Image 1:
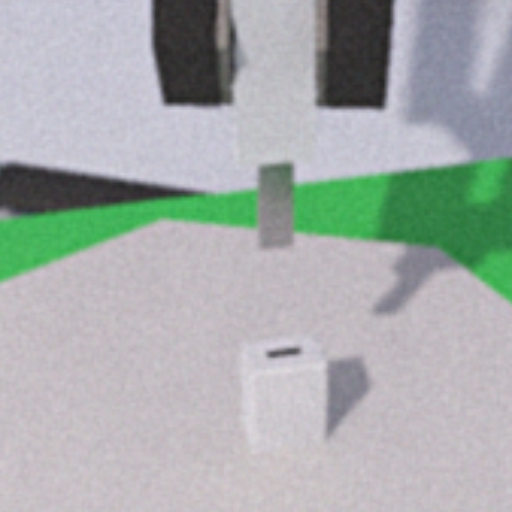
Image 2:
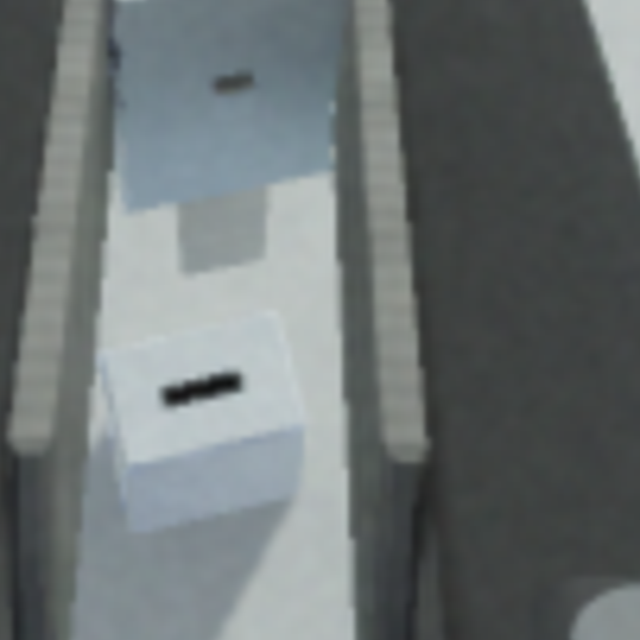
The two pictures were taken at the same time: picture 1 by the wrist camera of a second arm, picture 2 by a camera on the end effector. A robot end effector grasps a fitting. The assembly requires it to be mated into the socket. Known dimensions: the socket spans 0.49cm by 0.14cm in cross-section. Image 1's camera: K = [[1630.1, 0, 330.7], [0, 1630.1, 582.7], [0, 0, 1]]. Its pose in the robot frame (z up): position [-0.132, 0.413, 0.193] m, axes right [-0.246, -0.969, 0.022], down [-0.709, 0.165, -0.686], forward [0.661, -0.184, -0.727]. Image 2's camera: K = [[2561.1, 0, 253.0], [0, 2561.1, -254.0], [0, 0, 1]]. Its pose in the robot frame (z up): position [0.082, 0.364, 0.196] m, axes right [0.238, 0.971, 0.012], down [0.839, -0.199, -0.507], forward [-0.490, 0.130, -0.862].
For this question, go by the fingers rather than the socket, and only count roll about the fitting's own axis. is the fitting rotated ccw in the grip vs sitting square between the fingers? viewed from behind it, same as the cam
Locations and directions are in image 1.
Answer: yes

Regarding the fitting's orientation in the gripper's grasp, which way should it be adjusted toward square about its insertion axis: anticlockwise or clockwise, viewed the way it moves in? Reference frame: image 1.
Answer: Clockwise
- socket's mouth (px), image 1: [284, 352]

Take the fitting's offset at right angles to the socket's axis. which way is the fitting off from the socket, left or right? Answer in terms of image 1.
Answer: left
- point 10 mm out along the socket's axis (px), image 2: [201, 335]

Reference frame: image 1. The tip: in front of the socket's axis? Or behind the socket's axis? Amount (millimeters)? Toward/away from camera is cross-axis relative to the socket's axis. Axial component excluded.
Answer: in front, 1.3 mm
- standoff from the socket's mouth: 18.4 mm

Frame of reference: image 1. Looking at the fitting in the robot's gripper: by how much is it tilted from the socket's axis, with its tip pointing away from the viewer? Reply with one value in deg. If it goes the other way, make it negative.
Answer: 1
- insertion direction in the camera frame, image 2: [-0.01, 0.51, 0.86]
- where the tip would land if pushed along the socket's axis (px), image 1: [276, 358]
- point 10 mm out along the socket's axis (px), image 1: [284, 293]
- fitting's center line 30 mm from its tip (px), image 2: [225, 11]
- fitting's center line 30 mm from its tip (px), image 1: [273, 31]
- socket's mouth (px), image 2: [202, 389]
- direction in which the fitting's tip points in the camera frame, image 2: [-0.02, 0.52, 0.86]
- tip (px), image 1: [276, 246]
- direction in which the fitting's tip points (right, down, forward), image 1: [-0.02, 0.68, 0.73]
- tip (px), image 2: [220, 260]
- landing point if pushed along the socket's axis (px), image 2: [220, 366]
